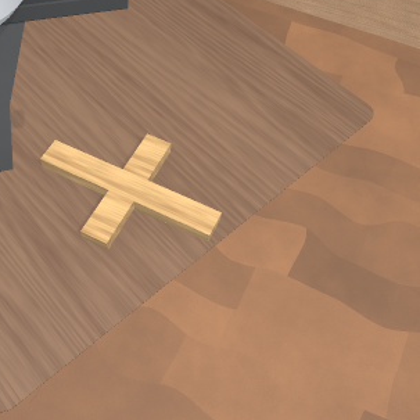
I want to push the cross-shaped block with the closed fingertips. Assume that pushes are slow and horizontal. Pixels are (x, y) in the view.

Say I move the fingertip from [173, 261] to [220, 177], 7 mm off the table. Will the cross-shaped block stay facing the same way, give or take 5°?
No.
